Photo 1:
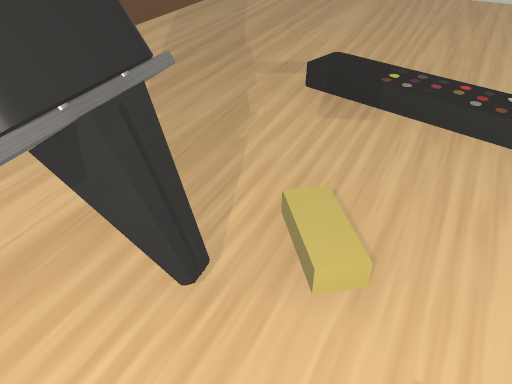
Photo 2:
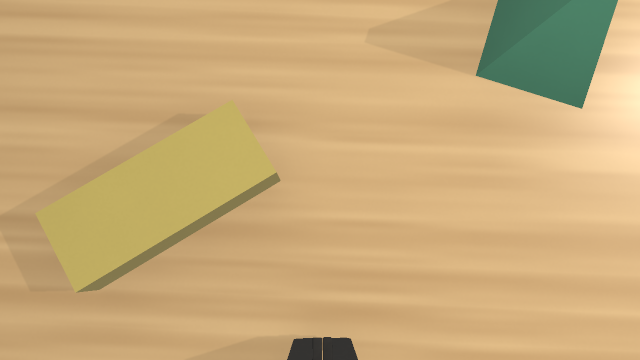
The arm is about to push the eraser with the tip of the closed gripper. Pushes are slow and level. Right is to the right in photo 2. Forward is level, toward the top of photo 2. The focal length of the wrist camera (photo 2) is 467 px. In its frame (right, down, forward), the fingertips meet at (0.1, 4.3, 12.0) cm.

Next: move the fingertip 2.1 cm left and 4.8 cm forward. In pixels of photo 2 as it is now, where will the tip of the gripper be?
(247, 163)

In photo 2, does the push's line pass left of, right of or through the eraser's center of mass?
Right of it

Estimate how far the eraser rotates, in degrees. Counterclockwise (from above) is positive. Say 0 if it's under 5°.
21

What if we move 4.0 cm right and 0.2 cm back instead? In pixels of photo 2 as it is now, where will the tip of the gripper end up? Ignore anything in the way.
(477, 353)

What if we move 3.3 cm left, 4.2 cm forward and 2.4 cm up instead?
(174, 167)

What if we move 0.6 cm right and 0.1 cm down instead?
(344, 345)
